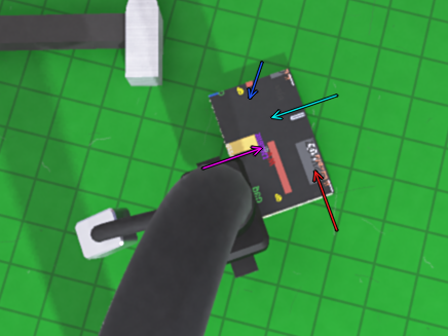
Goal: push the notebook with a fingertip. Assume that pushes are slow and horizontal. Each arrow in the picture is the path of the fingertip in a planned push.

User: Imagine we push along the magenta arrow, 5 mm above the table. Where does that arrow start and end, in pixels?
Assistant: From [202, 168] to [260, 148]

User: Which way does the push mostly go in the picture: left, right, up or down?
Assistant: right

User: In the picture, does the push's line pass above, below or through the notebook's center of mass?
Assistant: Through it

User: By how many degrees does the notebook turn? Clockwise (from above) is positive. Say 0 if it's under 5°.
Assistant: 0
